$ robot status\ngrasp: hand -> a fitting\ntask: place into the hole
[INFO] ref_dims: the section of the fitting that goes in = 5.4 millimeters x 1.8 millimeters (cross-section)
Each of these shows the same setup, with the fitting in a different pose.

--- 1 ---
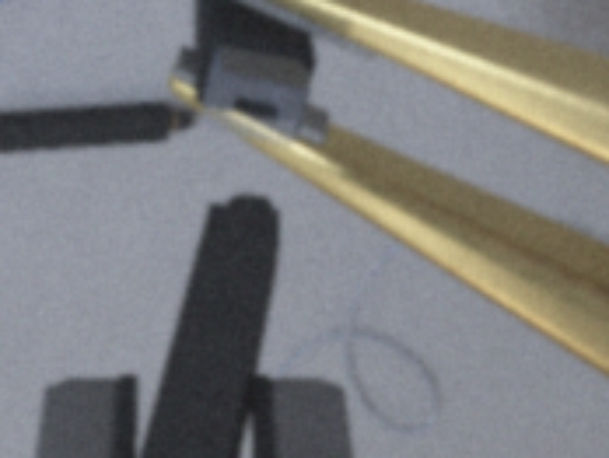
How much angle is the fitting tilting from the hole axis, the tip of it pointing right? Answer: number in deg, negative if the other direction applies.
10
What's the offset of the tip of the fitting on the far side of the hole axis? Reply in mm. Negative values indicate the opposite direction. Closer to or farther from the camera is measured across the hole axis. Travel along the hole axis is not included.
0
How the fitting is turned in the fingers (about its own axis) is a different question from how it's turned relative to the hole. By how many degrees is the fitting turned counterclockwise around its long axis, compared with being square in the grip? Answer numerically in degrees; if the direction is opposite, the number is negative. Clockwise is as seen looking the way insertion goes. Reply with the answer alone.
0
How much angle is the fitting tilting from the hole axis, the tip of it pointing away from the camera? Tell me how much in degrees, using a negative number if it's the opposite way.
0
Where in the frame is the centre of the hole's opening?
(257, 110)
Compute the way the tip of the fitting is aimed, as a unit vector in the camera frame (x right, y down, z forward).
[0.16, -0.52, 0.84]

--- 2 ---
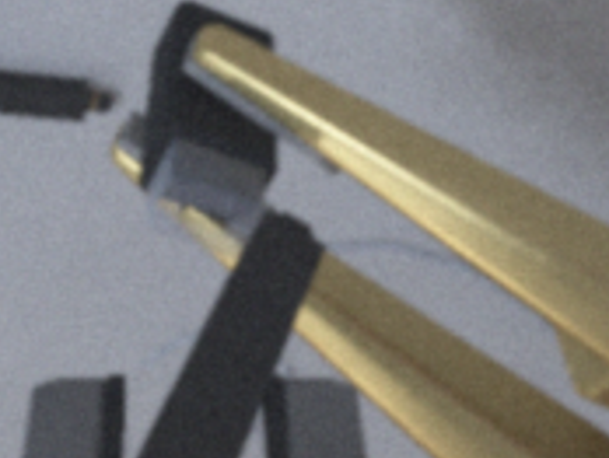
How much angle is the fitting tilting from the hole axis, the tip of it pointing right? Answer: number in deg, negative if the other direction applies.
15
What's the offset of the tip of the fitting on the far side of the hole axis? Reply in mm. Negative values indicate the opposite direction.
0
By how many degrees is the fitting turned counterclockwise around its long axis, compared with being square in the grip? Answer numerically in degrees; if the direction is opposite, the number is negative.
-24
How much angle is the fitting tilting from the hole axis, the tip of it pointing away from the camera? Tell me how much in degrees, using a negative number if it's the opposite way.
8
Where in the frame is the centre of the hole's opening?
(205, 220)
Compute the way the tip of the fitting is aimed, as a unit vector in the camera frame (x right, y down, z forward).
[0.28, -0.43, 0.86]

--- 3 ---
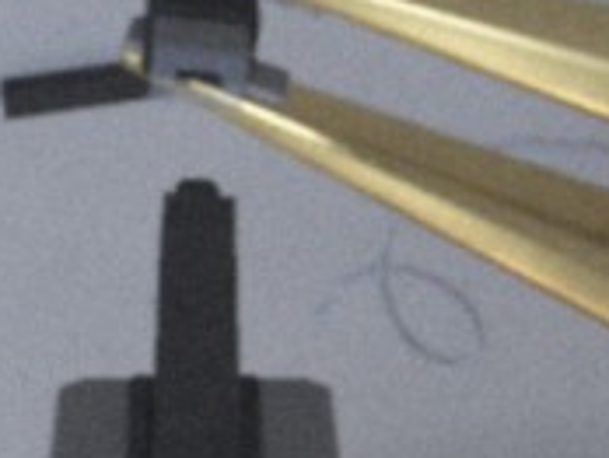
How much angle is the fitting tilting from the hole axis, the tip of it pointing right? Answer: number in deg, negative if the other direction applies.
0
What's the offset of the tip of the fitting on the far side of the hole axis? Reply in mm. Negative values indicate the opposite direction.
1
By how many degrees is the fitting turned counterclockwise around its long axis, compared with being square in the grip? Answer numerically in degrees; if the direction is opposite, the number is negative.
-5
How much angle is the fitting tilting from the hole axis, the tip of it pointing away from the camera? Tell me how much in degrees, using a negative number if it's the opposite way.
-2
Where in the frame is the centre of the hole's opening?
(199, 80)
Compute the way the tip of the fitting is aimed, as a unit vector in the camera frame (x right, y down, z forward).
[0.00, -0.58, 0.82]
